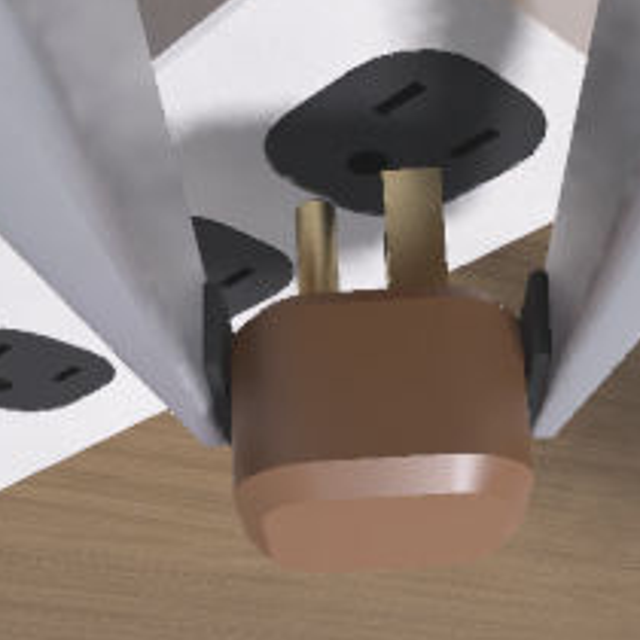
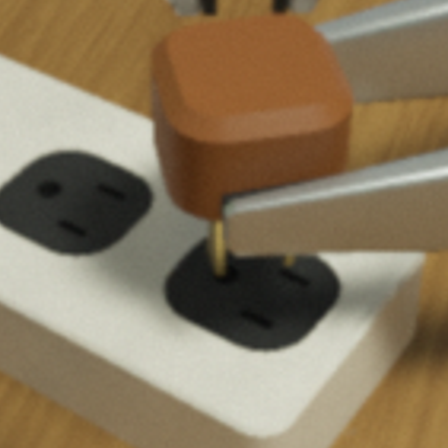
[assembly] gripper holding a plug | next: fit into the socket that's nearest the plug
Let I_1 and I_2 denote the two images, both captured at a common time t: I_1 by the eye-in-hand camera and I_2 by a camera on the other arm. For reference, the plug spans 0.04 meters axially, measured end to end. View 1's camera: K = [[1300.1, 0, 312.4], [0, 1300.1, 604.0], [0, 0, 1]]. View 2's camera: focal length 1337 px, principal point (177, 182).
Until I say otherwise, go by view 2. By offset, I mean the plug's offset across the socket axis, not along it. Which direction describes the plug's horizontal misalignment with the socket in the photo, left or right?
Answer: Left
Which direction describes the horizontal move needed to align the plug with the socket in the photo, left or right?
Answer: Right
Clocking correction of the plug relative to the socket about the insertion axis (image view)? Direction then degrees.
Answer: CCW 43 deg
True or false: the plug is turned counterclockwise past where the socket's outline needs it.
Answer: False
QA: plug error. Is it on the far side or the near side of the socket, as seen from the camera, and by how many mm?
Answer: Far side, 4.4 mm
